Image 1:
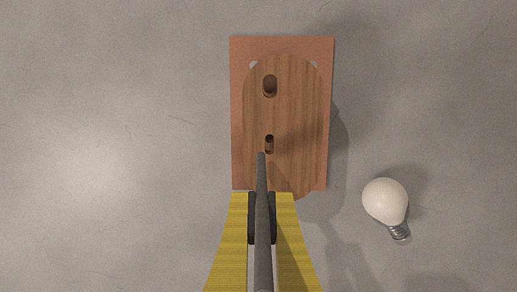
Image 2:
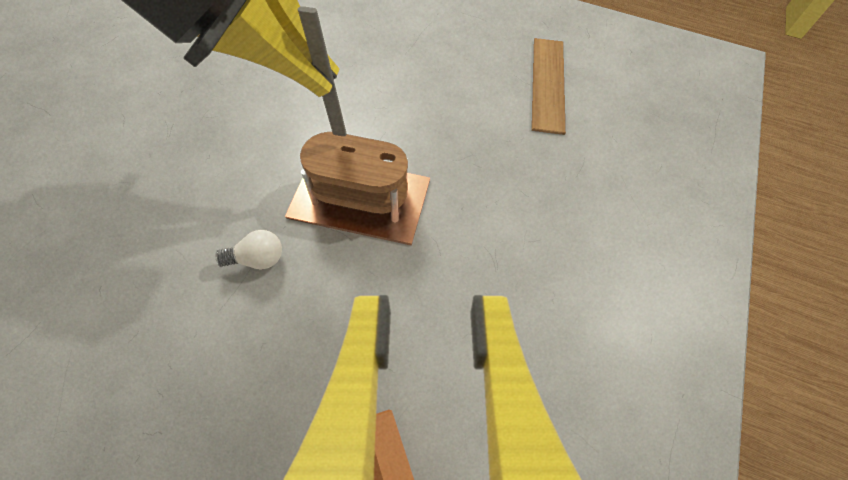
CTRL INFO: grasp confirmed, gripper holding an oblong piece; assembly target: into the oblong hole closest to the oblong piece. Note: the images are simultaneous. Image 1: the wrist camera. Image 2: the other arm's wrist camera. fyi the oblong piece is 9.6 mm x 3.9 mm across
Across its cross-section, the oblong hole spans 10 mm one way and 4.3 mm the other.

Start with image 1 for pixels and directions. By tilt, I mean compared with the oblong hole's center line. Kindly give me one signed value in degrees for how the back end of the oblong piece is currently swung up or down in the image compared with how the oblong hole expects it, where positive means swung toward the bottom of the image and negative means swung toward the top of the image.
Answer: +2.0°
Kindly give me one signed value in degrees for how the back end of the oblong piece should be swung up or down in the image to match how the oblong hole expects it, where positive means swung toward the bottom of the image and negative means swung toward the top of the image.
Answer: -2.0°
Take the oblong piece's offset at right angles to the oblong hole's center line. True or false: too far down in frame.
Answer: True
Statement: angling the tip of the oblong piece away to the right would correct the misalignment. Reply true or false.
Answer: true
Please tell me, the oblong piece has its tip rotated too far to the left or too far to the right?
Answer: Too far to the left.
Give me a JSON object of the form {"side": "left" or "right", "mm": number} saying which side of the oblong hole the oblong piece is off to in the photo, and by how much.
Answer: {"side": "left", "mm": 3.9}
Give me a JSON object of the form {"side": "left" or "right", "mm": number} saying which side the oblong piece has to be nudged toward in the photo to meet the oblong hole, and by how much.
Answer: {"side": "right", "mm": 3.9}
